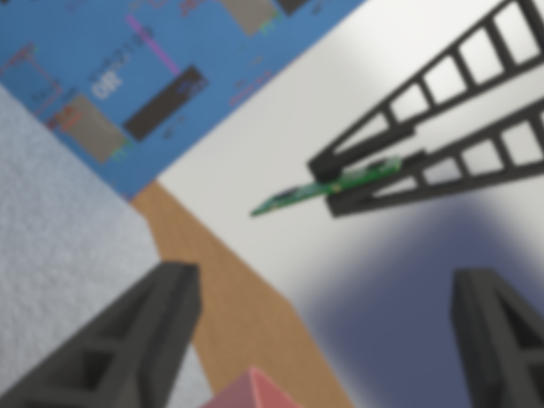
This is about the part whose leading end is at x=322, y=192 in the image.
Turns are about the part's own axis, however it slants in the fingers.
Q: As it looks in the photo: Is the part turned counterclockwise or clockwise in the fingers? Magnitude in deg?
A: clockwise, 7°
